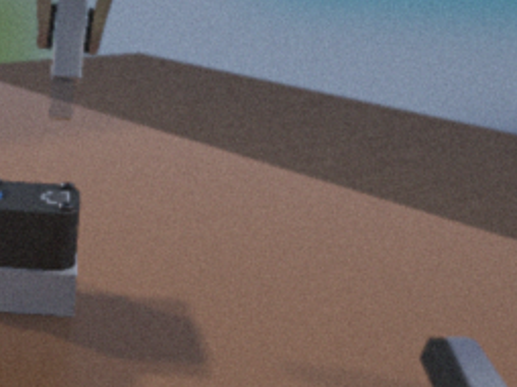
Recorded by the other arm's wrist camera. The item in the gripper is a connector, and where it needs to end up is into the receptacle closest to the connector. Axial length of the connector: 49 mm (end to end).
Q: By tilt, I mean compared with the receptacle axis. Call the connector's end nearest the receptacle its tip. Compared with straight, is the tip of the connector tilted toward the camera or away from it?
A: The tip is tilted 18° toward the camera.
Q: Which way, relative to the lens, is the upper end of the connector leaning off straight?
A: Away from the lens
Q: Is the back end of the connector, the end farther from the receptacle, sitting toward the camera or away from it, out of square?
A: Away from it
